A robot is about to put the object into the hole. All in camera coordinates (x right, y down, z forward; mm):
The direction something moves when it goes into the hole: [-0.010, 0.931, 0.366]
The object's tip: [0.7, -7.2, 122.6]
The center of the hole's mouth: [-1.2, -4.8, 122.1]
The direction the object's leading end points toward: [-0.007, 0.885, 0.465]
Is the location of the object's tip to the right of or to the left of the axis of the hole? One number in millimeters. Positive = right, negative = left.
2.0
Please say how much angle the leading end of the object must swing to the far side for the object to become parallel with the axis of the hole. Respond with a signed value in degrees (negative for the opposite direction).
-6.2
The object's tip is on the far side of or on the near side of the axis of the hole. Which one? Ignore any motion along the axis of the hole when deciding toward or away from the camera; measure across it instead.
far side
